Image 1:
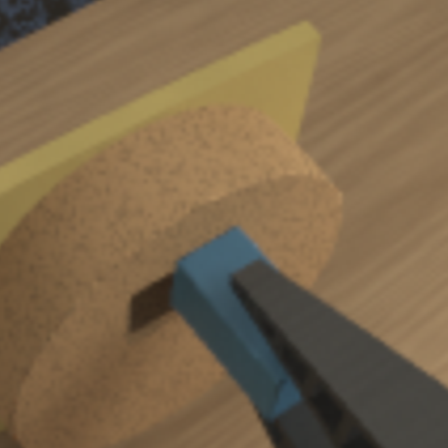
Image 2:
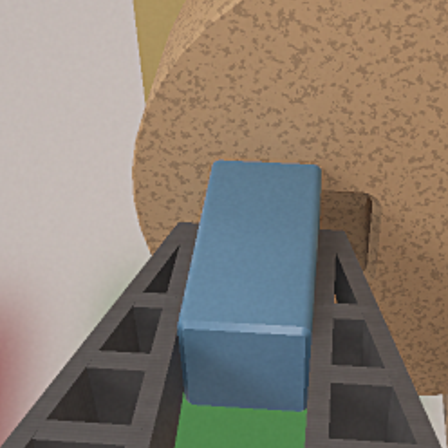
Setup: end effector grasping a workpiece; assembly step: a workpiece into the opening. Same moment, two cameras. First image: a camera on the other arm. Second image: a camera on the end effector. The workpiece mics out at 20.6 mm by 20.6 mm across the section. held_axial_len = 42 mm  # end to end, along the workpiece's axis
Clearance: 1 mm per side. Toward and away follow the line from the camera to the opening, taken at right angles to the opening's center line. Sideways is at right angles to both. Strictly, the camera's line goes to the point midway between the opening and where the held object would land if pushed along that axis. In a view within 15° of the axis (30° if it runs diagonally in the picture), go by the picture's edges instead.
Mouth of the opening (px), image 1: (168, 299)
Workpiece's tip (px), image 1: (202, 263)
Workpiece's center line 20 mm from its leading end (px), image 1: (250, 319)
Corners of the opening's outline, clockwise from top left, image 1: (134, 297), (206, 255), (199, 301), (131, 341)
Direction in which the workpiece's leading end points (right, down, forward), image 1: [-0.59, -0.74, 0.34]
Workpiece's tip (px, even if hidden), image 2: (267, 201)
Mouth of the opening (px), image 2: (313, 239)
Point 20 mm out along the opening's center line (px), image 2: (307, 314)
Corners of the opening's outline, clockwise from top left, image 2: (256, 194), (373, 200), (365, 281), (257, 275)
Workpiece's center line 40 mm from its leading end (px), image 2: (246, 363)
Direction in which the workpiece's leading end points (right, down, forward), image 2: [0.08, -0.64, 0.77]
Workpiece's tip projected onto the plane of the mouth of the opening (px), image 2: (267, 200)
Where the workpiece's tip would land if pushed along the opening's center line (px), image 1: (201, 262)
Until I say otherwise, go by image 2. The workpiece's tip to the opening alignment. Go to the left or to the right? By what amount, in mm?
Right, 10 mm
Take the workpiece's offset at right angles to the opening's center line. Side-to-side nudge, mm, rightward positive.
10 mm
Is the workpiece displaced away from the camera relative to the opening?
No
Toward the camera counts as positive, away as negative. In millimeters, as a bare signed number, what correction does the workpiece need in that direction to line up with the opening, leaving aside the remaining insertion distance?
-9
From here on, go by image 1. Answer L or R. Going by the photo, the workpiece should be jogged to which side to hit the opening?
L
